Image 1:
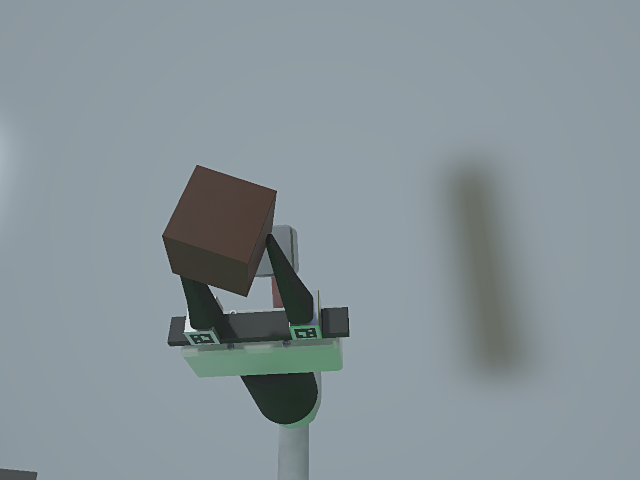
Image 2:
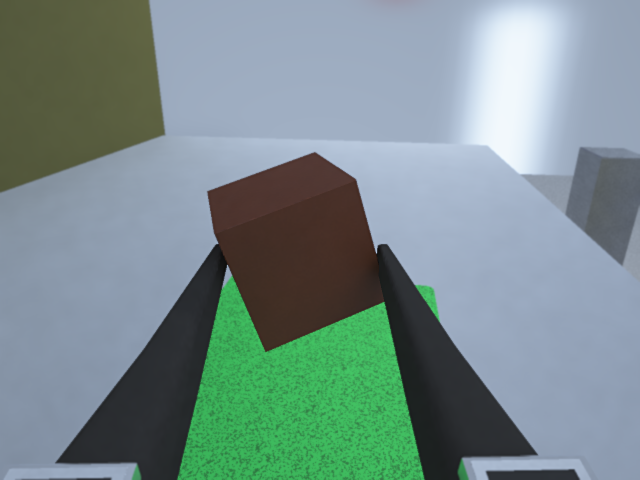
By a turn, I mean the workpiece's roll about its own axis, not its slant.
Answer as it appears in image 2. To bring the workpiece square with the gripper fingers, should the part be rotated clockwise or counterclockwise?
clockwise

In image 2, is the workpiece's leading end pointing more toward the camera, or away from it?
away

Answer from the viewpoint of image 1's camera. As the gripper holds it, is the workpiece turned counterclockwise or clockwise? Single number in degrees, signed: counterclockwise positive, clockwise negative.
-18

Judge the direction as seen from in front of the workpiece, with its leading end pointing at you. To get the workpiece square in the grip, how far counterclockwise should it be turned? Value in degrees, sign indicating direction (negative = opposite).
18
